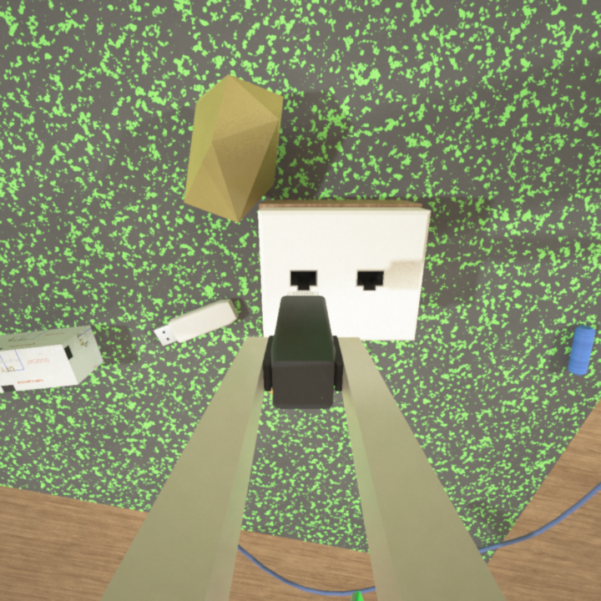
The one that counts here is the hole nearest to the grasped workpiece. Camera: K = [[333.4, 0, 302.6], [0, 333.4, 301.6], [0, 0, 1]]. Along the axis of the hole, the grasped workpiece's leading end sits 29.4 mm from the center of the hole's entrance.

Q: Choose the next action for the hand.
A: It's lined up and straight, so push it straight in.
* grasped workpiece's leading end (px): (303, 299)
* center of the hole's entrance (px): (303, 278)
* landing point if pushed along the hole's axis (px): (303, 277)
